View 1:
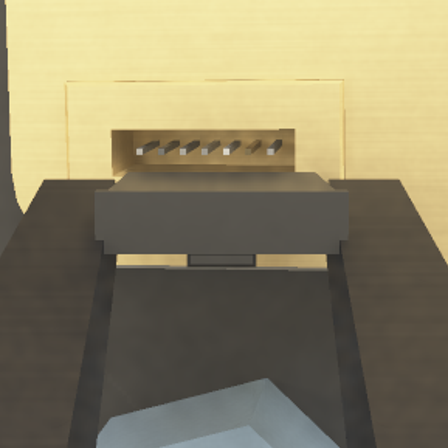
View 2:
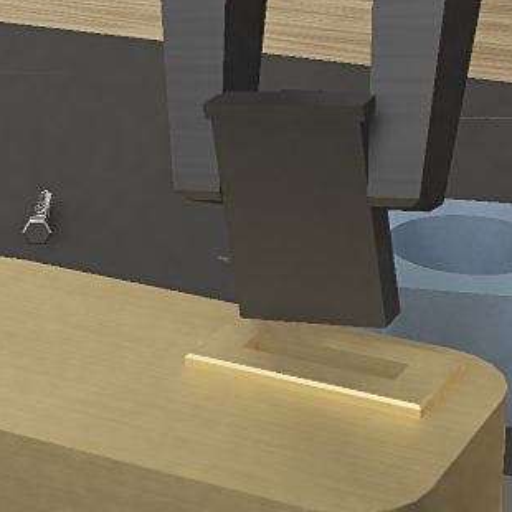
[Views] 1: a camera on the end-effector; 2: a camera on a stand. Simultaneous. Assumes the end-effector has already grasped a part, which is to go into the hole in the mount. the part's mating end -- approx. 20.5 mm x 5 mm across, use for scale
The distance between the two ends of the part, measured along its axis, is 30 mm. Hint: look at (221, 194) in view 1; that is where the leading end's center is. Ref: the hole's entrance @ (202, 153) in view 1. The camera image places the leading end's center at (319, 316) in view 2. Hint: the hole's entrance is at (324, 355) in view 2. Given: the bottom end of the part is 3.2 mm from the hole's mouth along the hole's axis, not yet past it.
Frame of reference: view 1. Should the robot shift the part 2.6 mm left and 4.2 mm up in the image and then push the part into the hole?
No. Tilt the part's tail end 8 degrees left and 3 degrees down in the image, pivoting on its leading end. Then make that move, and slide it straight in.
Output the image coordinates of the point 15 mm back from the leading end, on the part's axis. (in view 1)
(221, 207)
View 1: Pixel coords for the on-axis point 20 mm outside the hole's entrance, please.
(170, 174)
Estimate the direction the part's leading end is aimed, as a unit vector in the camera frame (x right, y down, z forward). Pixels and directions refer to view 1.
[0.00, -0.07, 1.00]
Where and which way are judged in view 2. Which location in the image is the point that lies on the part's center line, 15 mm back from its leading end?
(304, 207)
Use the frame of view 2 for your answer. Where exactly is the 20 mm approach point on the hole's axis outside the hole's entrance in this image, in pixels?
(328, 207)
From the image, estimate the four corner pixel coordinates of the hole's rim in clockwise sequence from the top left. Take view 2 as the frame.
(241, 347), (258, 332), (409, 364), (394, 380)
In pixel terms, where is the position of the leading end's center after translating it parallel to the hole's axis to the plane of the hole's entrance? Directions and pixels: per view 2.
(319, 339)
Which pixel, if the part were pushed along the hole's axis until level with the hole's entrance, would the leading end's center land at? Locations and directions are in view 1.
(225, 190)
